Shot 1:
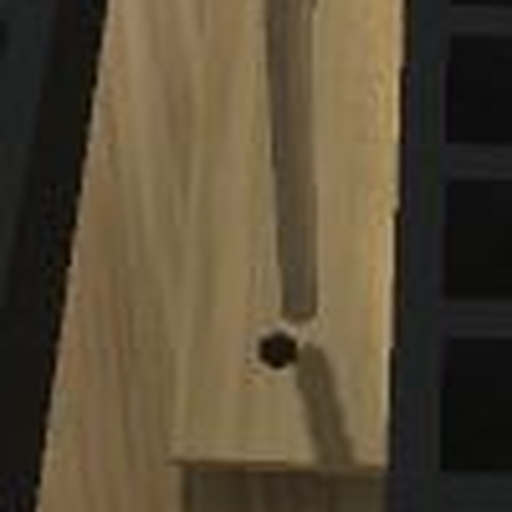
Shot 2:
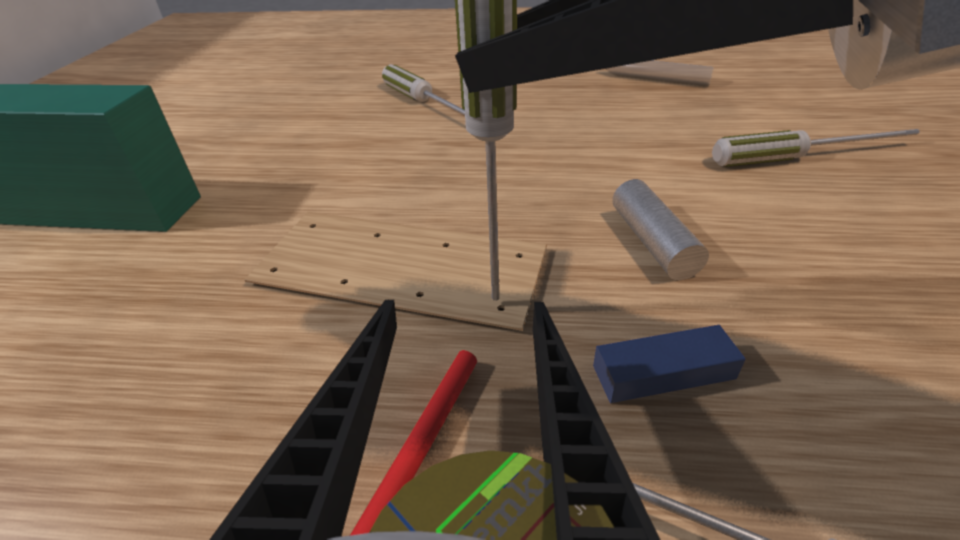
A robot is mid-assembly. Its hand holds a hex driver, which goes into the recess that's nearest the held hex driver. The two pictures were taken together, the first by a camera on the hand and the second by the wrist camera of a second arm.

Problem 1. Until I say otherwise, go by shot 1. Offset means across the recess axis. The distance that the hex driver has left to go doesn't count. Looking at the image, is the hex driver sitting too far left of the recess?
No
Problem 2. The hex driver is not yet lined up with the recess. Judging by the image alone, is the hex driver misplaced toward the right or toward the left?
Toward the right
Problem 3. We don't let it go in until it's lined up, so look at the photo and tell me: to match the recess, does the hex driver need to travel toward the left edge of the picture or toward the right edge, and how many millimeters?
Toward the left edge, 2.6 mm
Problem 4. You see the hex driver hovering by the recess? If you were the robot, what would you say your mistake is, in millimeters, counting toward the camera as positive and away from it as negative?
-2.8 mm
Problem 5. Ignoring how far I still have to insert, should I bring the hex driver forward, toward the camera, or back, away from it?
I should bring it forward.
